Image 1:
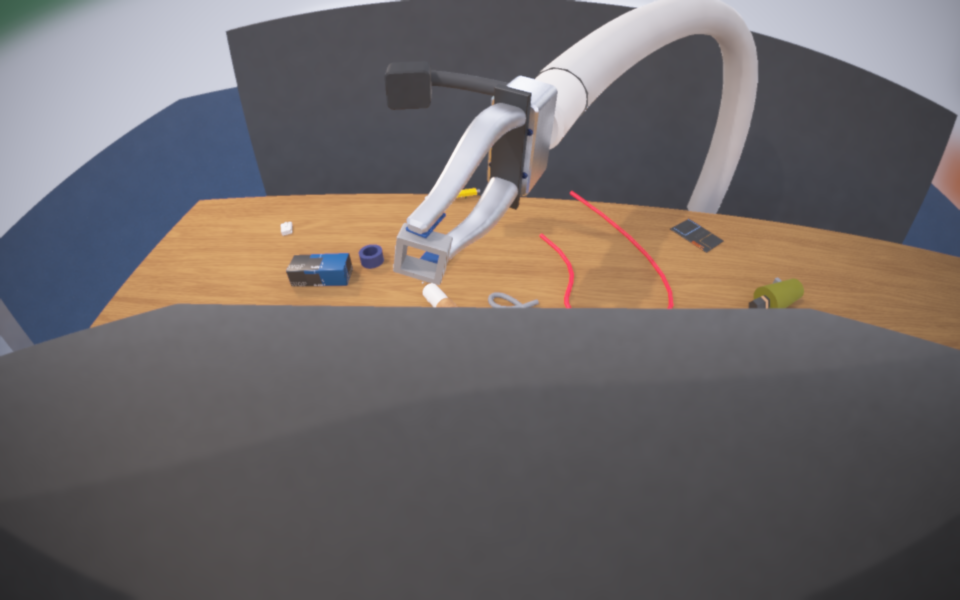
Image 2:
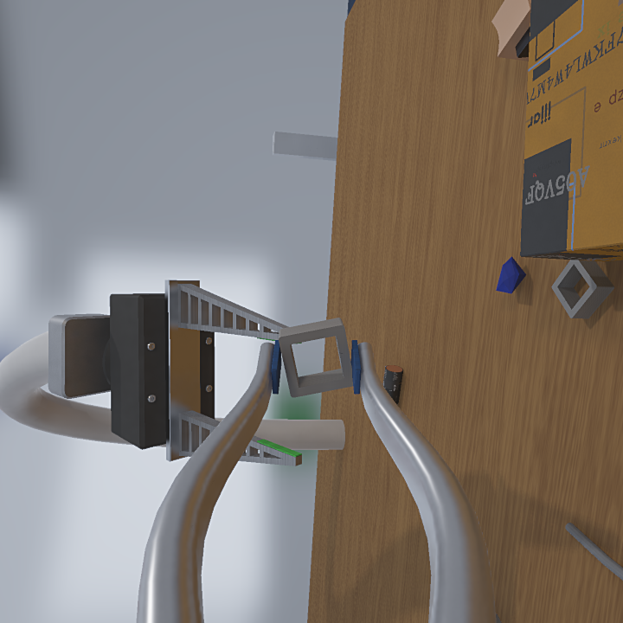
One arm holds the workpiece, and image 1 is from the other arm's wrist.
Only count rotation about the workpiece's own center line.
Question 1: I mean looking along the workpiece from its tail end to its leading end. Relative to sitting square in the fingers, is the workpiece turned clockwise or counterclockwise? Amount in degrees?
counterclockwise, 11°

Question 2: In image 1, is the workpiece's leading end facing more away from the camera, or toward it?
toward
